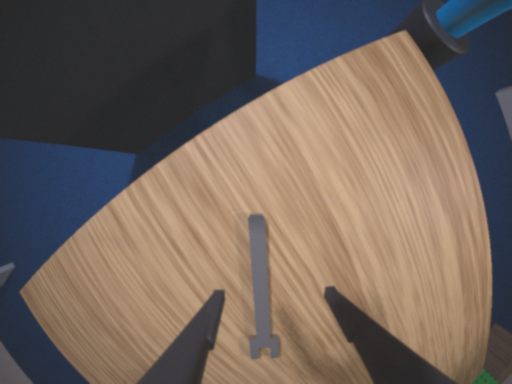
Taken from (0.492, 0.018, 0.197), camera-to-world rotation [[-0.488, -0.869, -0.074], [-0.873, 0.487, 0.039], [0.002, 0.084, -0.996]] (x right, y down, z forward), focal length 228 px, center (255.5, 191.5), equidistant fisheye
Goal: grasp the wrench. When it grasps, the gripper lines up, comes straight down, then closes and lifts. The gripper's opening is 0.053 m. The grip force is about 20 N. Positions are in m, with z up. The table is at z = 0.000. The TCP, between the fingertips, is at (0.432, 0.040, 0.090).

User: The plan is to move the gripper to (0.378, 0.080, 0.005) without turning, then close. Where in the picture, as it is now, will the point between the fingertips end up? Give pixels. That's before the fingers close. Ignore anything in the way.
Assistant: (257, 308)

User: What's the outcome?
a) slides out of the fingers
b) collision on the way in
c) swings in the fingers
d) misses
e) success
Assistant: e
